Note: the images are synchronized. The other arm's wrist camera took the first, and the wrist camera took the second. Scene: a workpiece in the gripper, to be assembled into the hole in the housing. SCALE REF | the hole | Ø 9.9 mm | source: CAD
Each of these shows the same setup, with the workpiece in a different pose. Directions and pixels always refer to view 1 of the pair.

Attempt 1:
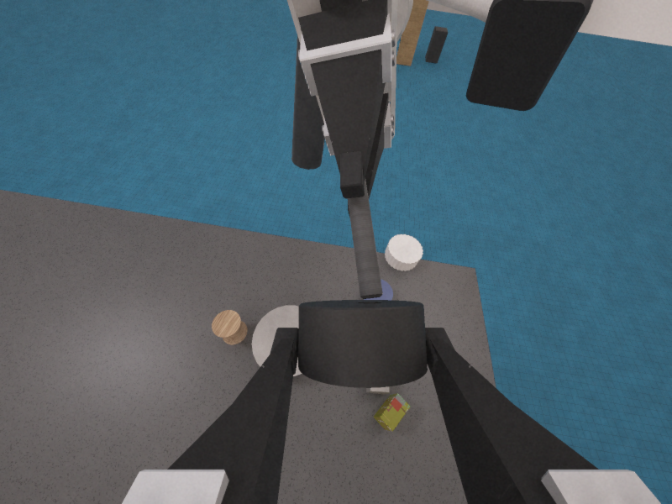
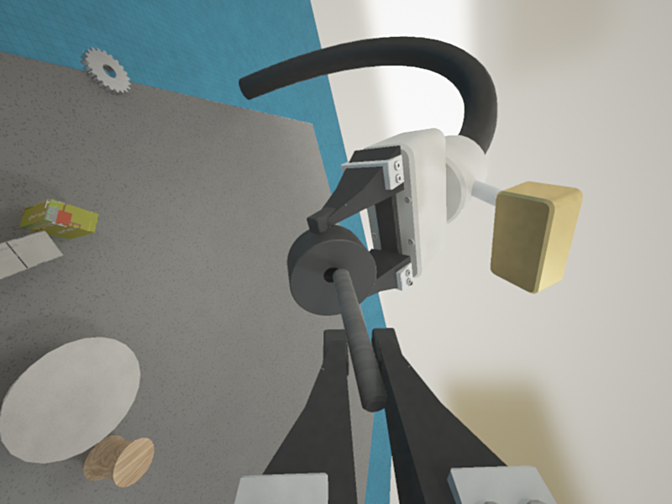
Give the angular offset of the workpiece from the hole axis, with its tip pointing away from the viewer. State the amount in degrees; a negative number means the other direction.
-5
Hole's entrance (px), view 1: (369, 302)
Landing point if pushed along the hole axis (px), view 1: (372, 303)
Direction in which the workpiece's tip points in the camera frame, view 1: [0.11, 0.97, -0.23]

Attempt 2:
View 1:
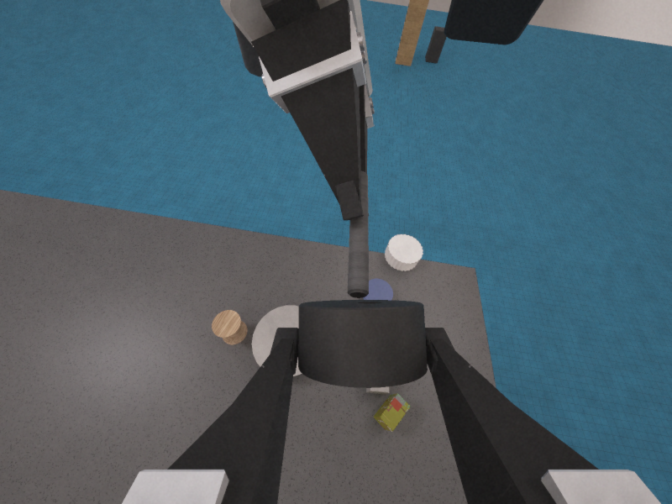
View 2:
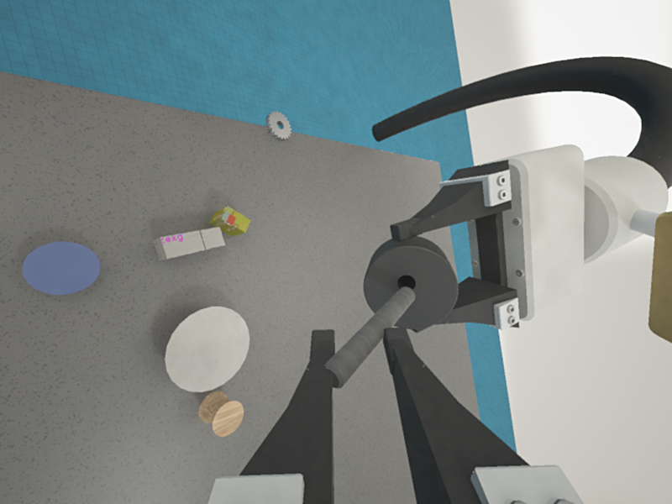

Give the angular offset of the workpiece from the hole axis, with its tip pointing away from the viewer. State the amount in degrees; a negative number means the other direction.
-22
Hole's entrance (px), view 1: (369, 302)
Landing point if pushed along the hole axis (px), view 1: (358, 302)
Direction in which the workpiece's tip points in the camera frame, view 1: [-0.06, 0.87, -0.49]

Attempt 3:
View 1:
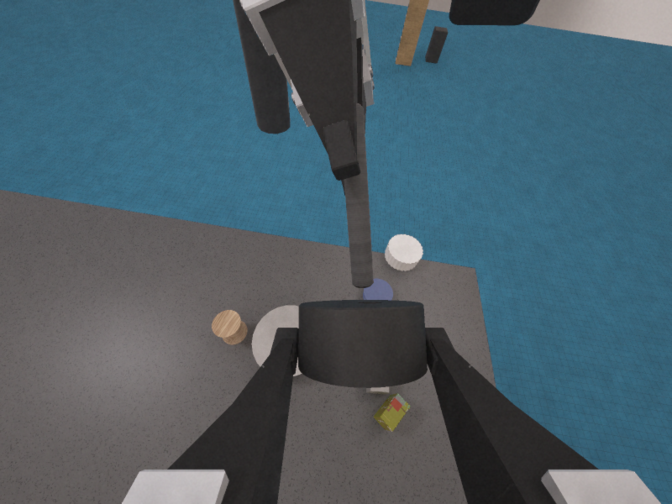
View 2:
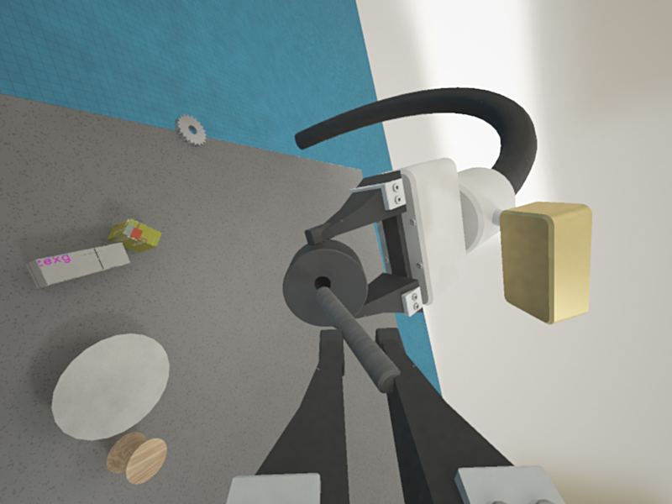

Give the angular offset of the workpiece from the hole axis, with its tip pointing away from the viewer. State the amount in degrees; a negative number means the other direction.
20
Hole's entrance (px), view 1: (369, 302)
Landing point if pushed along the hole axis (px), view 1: (363, 302)
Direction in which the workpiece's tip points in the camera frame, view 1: [0.09, 0.97, 0.21]

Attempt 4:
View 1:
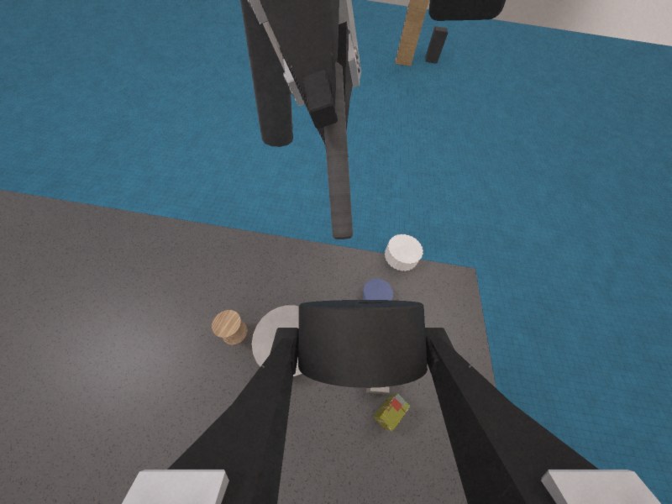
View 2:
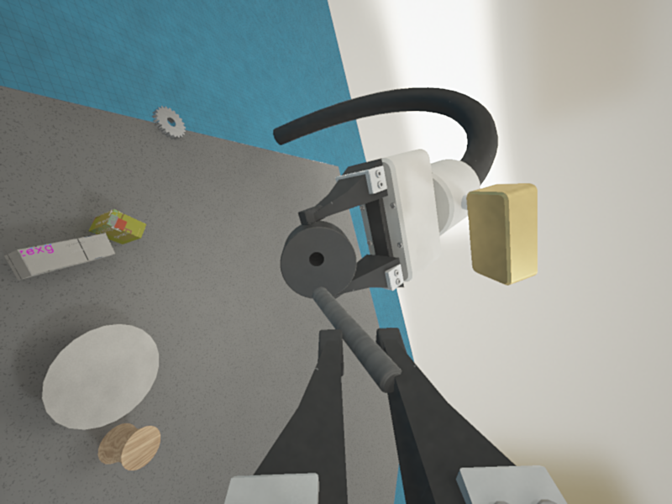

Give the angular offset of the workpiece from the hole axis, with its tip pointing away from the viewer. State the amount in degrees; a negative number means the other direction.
17
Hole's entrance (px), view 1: (369, 302)
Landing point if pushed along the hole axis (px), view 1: (343, 302)
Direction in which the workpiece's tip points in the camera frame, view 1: [0.07, 0.99, 0.15]

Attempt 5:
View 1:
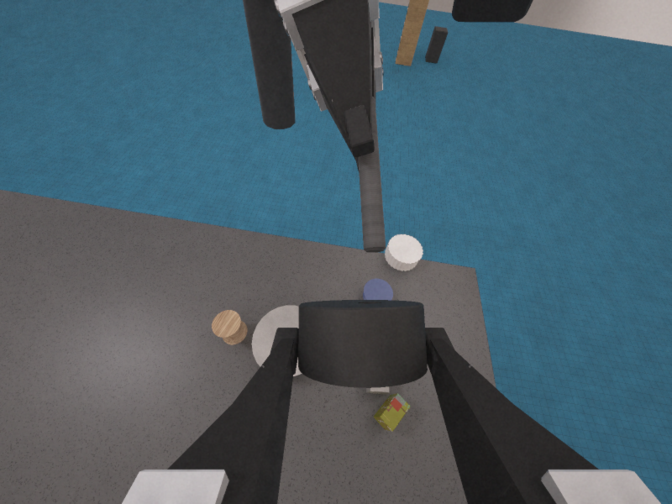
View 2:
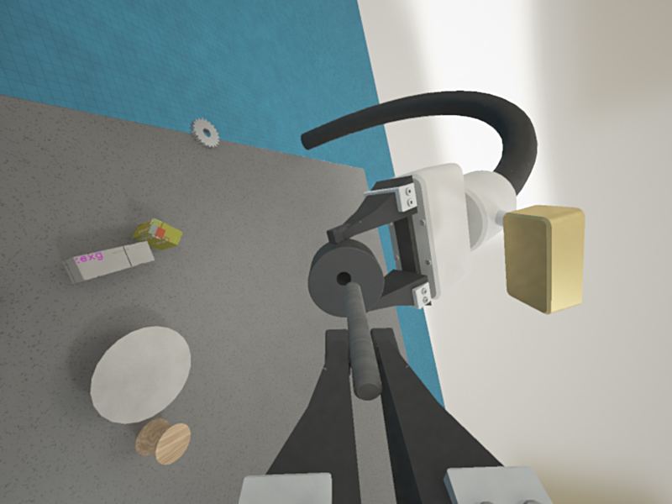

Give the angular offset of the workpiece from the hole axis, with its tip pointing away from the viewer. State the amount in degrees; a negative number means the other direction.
-1
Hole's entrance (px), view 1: (369, 302)
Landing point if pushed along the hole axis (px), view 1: (376, 303)
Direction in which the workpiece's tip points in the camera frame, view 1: [0.04, 0.99, -0.15]
